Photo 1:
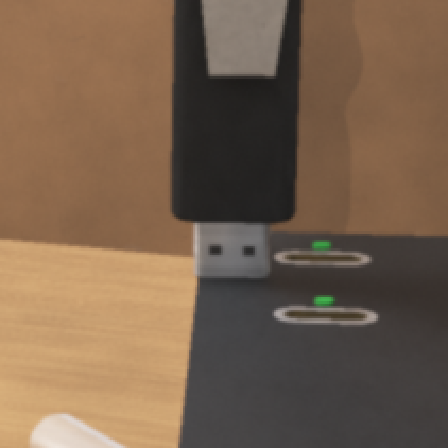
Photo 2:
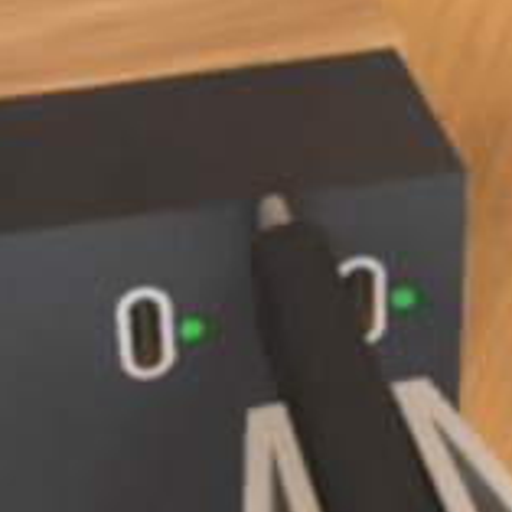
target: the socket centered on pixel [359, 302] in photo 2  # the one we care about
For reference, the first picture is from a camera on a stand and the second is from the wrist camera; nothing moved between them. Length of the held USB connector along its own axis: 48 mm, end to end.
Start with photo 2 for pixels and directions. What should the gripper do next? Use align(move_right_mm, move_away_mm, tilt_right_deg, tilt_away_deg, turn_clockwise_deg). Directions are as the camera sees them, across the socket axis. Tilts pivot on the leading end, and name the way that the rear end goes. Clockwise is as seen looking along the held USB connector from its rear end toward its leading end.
align(5.3, 12.0, 0, 0, 2)
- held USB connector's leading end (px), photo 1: (231, 276)
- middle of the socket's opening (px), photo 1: (322, 258)
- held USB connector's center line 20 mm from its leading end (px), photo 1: (235, 99)
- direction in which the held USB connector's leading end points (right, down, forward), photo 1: [0.00, 0.95, 0.31]
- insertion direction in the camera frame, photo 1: [0.00, 0.95, 0.31]
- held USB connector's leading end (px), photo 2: (273, 230)
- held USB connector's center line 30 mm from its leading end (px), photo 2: (359, 480)
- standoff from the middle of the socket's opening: 0.2 mm
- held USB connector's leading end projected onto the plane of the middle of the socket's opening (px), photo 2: (273, 229)
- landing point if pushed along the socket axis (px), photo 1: (231, 277)

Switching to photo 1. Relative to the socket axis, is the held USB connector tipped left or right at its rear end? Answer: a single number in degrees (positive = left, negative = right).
0.0
